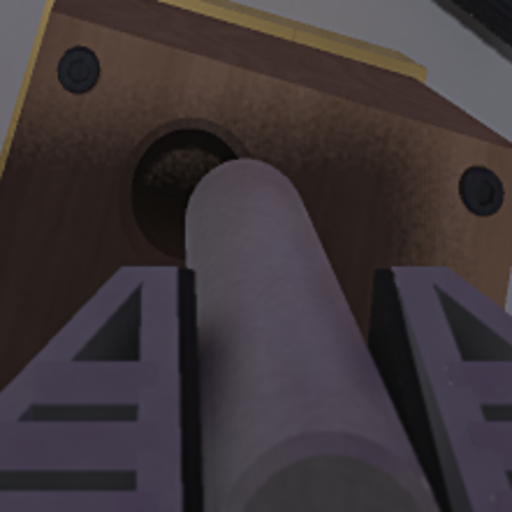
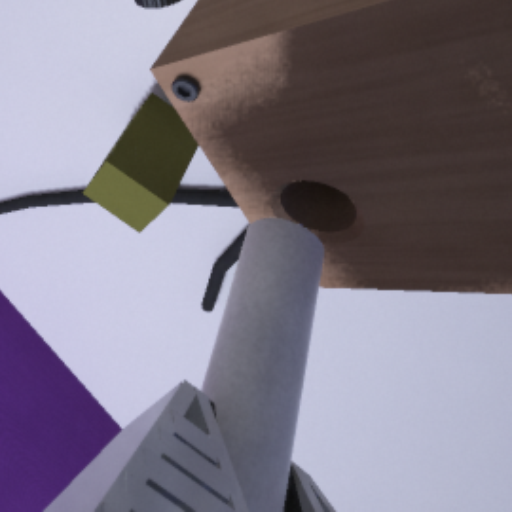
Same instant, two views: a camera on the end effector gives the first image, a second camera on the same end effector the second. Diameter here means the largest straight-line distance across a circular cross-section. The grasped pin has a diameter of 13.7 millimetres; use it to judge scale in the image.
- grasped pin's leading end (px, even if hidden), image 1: (245, 225)
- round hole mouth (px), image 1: (190, 197)
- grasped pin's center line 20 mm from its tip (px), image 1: (264, 301)
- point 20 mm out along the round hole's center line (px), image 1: (207, 263)
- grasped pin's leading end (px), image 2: (285, 239)
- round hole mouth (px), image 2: (315, 213)
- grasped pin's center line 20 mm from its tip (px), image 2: (260, 350)
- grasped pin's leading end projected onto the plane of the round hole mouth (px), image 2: (297, 195)
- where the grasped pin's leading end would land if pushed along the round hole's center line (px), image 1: (233, 194)
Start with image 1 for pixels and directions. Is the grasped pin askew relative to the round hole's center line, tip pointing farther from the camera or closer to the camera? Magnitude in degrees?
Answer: 2° farther
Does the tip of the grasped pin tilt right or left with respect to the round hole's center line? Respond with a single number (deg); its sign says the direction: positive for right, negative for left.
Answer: 3
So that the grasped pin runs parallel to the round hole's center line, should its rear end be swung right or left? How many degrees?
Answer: 3° right
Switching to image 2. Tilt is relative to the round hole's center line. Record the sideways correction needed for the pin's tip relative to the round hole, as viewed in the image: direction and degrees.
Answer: Right, 2°
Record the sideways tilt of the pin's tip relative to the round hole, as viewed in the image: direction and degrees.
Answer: Left, 2°
